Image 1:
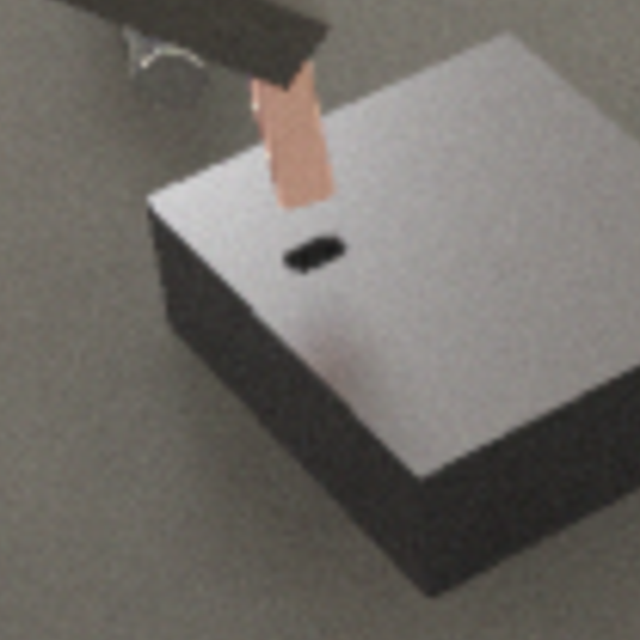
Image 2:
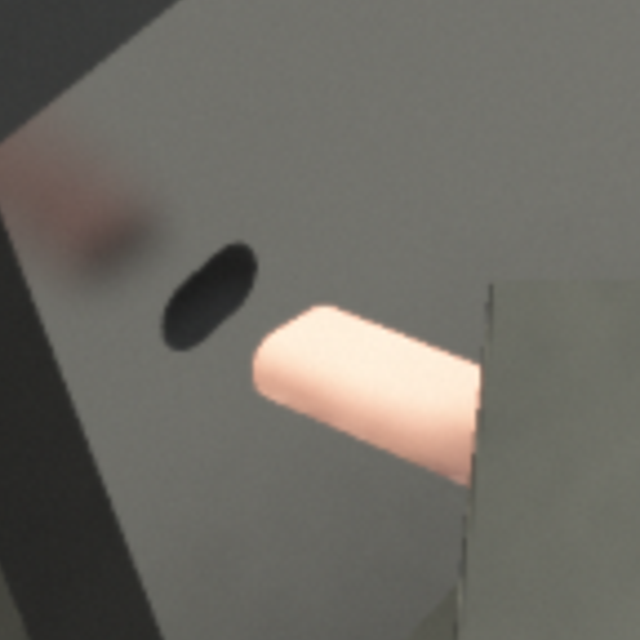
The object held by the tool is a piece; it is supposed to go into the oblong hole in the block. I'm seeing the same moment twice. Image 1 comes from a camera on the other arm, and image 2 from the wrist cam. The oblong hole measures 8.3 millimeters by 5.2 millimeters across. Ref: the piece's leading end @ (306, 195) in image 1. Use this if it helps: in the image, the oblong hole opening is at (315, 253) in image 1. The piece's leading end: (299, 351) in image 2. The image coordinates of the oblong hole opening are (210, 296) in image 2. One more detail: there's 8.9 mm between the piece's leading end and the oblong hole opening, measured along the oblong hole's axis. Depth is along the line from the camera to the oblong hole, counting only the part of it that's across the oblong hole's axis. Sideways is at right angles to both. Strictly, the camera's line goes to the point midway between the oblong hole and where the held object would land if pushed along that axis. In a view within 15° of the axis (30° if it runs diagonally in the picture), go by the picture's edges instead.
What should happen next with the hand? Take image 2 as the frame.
Tilt the piece's tail end 4° down in the image and 9° away from the camera, pivoting on its tip. Roll it 13° counterclockwise, as seen from its tail end. Then guide it straight in.
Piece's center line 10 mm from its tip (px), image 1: (289, 120)
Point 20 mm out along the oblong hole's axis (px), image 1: (299, 119)
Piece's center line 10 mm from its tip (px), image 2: (399, 394)
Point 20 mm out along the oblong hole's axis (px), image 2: (423, 419)
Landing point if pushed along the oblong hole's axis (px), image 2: (207, 299)
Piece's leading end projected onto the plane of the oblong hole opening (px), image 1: (313, 254)
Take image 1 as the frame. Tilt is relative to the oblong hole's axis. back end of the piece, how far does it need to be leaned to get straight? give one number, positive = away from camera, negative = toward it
-9°
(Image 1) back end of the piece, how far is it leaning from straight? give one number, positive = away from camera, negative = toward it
+9°
